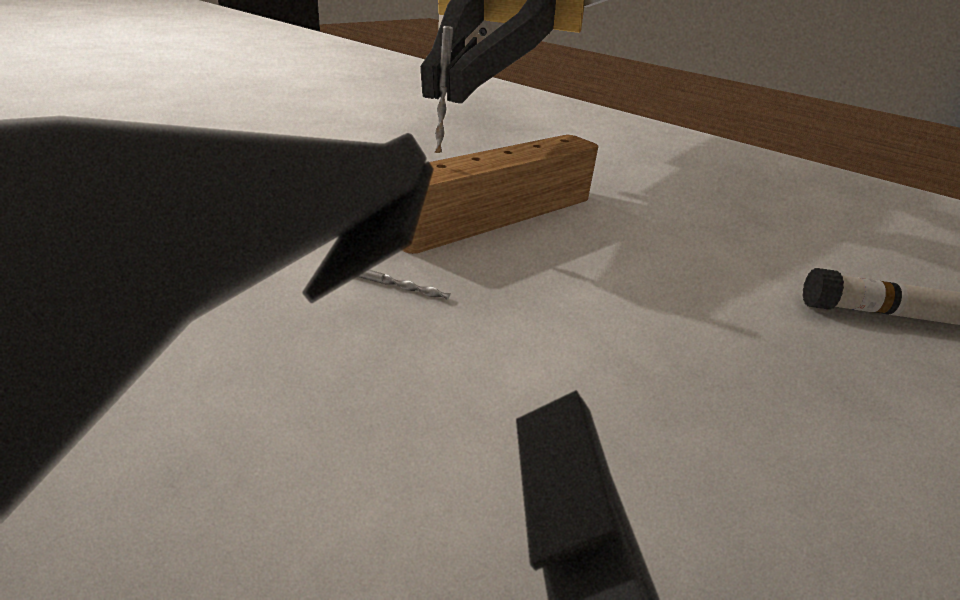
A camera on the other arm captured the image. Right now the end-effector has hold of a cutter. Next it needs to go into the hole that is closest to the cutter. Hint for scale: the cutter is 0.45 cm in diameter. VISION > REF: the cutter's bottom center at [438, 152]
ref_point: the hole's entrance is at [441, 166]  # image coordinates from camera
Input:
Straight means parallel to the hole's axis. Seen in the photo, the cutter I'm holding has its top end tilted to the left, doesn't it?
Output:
No
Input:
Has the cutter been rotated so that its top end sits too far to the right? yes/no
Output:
yes
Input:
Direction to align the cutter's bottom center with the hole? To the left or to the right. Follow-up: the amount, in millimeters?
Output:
1.9 mm right
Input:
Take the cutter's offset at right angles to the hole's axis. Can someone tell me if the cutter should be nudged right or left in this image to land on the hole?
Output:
It should be nudged right.
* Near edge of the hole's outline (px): [441, 168]
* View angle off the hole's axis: 70°
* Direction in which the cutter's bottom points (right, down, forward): [-0.12, 0.84, 0.52]
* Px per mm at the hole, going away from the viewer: 0.7
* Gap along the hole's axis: 6.8 mm
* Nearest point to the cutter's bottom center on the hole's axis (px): [442, 153]
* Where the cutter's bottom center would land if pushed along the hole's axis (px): [437, 165]
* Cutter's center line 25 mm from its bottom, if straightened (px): [440, 100]
